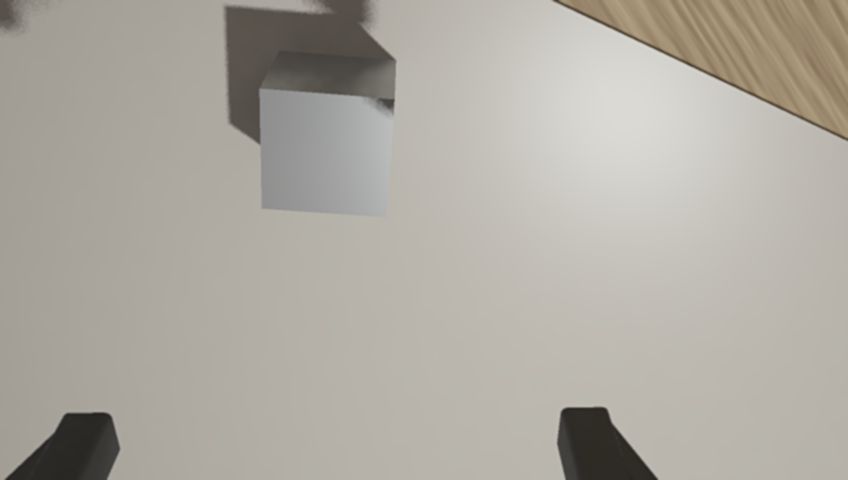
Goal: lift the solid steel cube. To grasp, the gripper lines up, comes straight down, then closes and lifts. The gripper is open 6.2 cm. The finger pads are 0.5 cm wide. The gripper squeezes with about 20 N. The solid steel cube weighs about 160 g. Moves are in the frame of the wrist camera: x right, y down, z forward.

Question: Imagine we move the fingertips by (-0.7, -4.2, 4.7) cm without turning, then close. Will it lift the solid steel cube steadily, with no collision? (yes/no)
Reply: no

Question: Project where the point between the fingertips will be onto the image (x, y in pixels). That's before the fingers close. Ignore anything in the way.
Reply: (330, 163)

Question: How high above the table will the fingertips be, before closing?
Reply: 3.4 cm

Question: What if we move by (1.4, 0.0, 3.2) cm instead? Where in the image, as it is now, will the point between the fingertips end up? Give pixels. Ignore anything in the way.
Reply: (437, 385)

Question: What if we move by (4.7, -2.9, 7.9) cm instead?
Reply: (568, 230)
